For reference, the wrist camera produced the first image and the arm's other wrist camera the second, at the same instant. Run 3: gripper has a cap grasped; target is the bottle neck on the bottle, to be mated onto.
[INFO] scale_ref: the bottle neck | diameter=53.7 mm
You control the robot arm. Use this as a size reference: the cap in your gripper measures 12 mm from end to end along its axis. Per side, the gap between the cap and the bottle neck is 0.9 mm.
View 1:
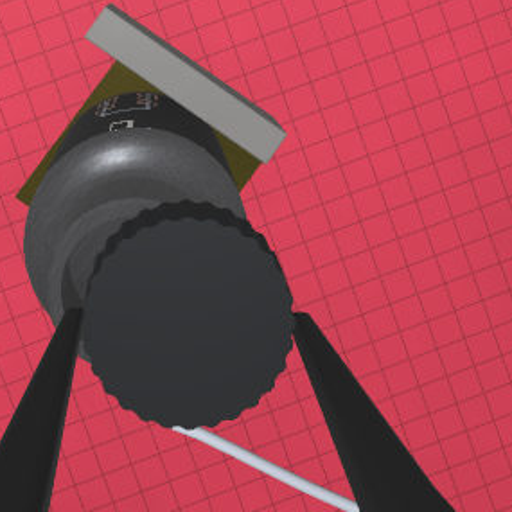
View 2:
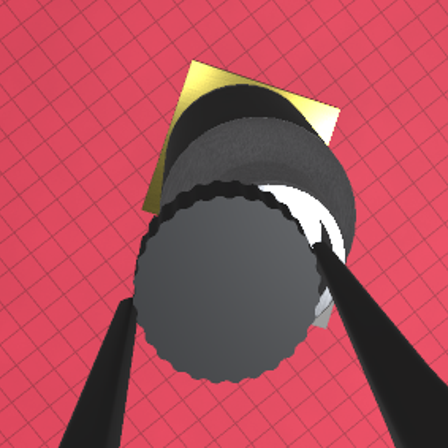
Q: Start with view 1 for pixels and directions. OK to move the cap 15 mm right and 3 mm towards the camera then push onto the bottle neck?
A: Not yet. That move goes the wrong way. Move the cap 15 mm left and 3 mm towards the camera. Then slide it straight on.
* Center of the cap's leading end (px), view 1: [186, 298]
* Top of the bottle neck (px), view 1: [134, 288]
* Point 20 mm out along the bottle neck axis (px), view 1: [131, 332]
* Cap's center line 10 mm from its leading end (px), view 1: [188, 319]
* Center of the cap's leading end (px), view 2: [224, 267]
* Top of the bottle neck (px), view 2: [270, 259]
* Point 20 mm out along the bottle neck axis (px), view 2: [281, 299]
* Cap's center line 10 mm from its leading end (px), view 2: [227, 286]
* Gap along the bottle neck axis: 0 mm
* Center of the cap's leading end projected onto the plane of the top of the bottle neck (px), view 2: [224, 266]
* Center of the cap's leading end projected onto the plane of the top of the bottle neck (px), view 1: [186, 297]

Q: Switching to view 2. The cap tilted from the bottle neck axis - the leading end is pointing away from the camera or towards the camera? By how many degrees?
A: 0.0°
